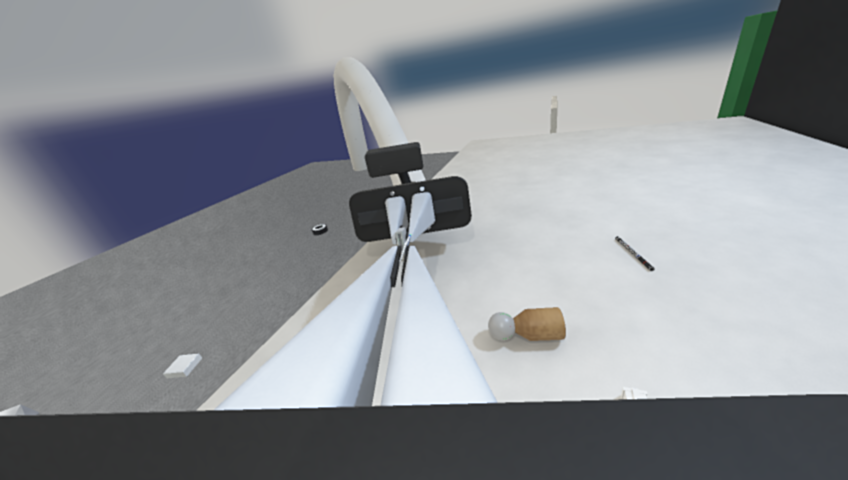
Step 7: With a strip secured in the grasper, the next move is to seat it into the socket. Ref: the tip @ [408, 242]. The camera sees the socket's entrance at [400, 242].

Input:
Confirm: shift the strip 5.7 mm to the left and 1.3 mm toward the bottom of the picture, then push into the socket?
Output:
No. Twist the strip 27 deg anticlockwise, as seen from its back end. Then make that move, and push it straight in.
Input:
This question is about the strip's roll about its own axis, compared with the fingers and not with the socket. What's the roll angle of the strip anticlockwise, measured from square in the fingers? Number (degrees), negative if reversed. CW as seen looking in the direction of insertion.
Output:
-19
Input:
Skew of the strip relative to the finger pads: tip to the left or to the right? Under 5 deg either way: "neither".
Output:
neither
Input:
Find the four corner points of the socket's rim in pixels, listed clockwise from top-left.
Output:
[397, 234], [400, 233], [403, 250], [400, 250]
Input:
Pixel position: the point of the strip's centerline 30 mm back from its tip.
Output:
[404, 250]
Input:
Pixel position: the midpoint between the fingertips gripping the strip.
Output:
[403, 249]
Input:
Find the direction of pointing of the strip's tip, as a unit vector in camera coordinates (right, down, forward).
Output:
[0.01, -0.11, 0.99]
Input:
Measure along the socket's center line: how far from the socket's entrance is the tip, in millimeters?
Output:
Unclear from nearly end-on: about 0 to 16 mm. A look from the side would help.
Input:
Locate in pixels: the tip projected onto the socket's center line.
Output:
[399, 244]
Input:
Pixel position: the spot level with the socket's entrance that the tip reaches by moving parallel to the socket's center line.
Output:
[408, 240]
